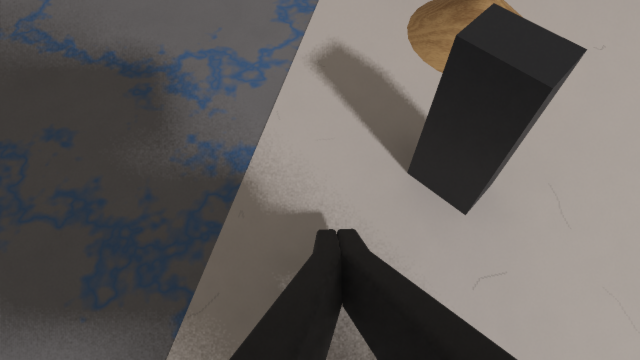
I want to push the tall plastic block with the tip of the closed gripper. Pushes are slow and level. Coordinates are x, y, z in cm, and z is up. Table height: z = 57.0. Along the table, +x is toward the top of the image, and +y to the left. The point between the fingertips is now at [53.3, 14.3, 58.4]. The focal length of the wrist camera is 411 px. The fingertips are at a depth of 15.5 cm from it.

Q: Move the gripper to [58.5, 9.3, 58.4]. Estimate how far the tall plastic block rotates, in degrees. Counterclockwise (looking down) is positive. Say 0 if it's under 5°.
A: -30

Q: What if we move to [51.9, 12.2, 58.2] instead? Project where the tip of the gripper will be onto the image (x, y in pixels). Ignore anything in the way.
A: [397, 292]
